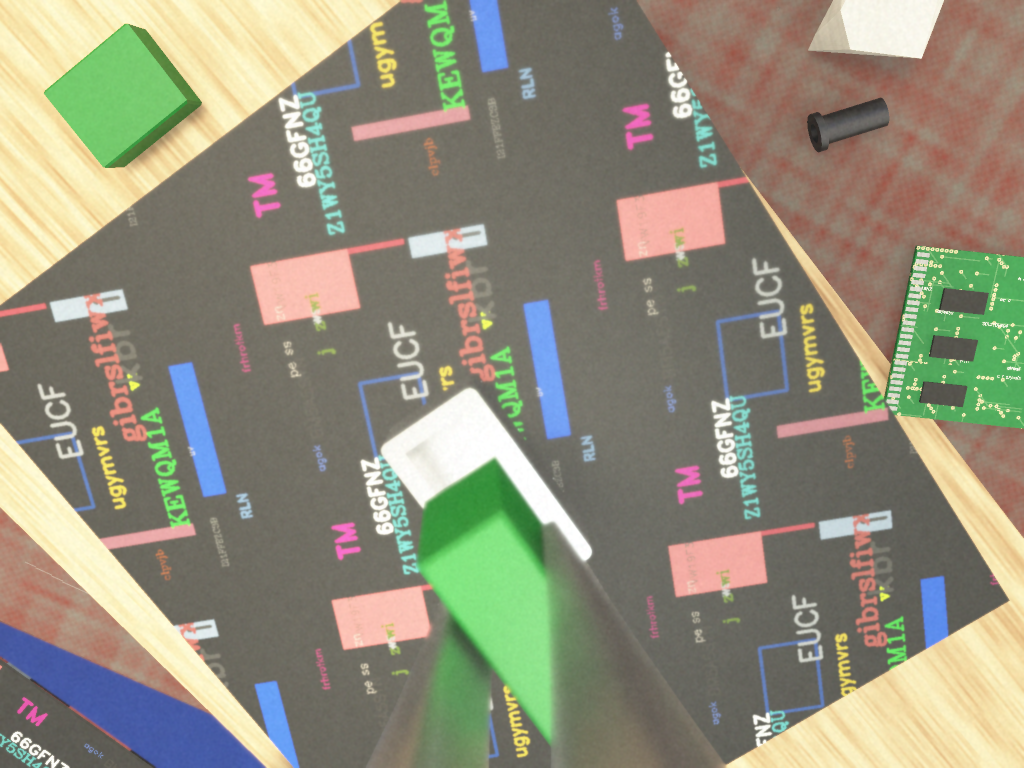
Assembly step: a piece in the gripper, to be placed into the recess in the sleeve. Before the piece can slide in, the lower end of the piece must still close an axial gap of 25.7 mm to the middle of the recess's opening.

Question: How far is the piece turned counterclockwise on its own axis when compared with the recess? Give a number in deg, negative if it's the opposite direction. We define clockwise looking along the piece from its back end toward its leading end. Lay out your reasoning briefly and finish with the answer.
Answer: Across its leading end, its midline runs from [486, 577] to [549, 536]
Matched to the recess, that would run from [486, 577] to [548, 535]
So it's rolled about 1° clockwise
=> -1
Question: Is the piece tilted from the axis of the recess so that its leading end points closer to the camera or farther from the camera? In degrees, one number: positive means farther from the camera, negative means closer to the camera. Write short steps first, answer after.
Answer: Leading end at [517, 556]
20 mm back along its center line: [526, 616]
If it were straight, that would be at [517, 621]
The difference has a component of 5.4 px closer to the camera
At about 7.12 px/mm, that's 5.4 / 7.12 = 0.8 mm
Its back end leans asin(0.8 / 20) = 2° that way, so its leading end points farther from the camera
=> 2
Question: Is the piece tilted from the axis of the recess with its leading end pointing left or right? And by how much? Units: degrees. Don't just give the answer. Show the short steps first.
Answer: Leading end at [517, 556]
20 mm back along its center line: [526, 616]
If it were straight, that would be at [517, 621]
The difference has a component of 8.7 px right
At about 7.81 px/mm, that's 8.7 / 7.81 = 1.1 mm
Its back end leans asin(1.1 / 20) = 3° that way, so its leading end points left
=> left, 3°
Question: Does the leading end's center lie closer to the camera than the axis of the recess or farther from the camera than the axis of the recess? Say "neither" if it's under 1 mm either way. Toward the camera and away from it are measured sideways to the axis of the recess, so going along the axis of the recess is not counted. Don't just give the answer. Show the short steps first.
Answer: Leading end at [517, 556], recess at [487, 502]
Gap along the axis ≈ 25.7 mm
Pushed straight in, it lands at [517, 495]
Its miss has a component of 8.1 px closer to the camera
Scale that way ≈ 5.37 px/mm
Offset = 8.1 / 5.37 = 1.5 mm
=> closer
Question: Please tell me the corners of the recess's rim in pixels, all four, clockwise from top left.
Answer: [404, 453], [467, 411], [568, 549], [506, 588]
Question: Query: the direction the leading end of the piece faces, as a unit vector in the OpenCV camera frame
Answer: [-0.05, -0.20, 0.98]
